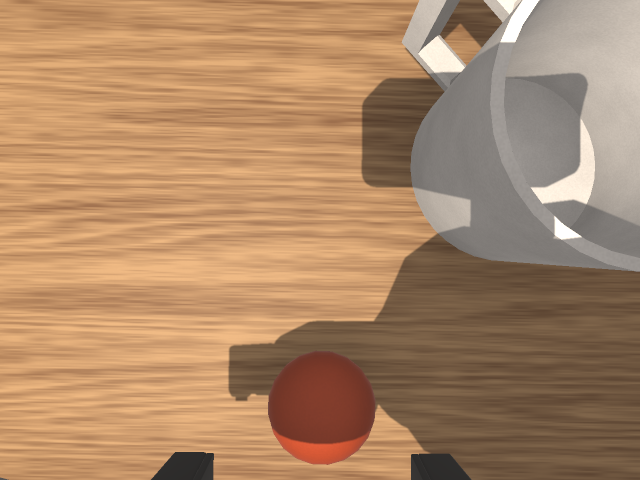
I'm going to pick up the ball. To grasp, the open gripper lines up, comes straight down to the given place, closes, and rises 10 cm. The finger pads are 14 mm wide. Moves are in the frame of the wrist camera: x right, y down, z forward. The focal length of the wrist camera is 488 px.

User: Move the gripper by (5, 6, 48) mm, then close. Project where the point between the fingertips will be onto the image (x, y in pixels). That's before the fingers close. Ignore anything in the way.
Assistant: (326, 430)

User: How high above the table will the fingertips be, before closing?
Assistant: 38 mm

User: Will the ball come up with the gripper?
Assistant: No.

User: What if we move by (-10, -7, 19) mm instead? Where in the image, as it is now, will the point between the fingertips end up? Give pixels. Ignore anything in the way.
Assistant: (282, 425)

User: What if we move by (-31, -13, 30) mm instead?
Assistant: (224, 397)

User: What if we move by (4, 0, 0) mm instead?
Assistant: (325, 476)
